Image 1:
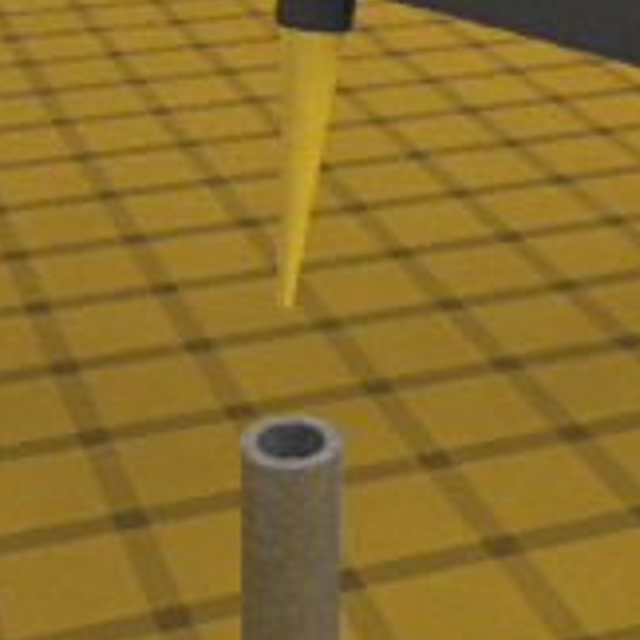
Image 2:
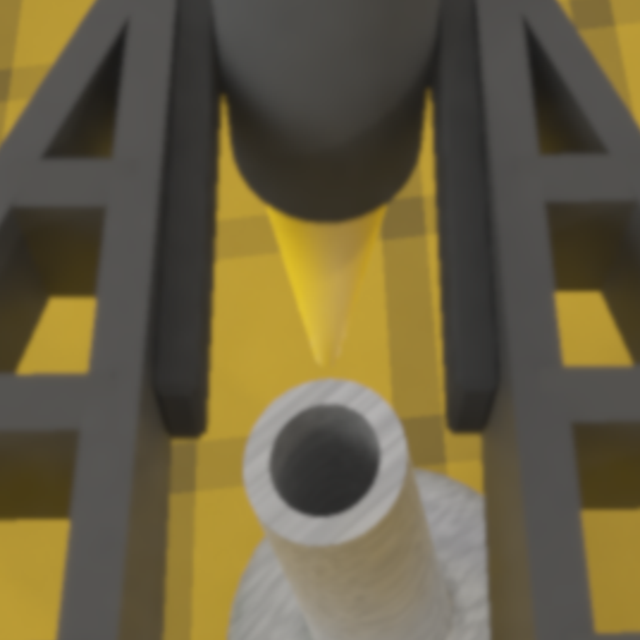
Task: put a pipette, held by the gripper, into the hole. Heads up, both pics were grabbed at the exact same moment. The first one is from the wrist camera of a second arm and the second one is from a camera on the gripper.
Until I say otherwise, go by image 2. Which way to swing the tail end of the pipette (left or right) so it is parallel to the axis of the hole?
left
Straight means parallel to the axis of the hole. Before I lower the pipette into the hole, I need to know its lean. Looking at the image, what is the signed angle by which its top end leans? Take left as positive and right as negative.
-5°
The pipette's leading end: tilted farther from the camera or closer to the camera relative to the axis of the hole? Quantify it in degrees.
11° farther
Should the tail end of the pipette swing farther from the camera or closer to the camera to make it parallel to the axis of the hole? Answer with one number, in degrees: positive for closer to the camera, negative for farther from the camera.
-11
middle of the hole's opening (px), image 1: (291, 441)
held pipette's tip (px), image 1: (285, 306)
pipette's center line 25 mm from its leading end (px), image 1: (299, 165)
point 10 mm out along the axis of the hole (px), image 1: (291, 389)
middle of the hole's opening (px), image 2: (324, 459)
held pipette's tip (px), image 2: (326, 355)
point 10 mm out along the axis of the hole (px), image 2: (310, 419)
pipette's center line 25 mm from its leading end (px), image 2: (326, 261)
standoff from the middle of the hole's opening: 24.0 mm
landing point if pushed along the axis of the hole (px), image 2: (359, 457)
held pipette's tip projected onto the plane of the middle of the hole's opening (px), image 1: (285, 430)
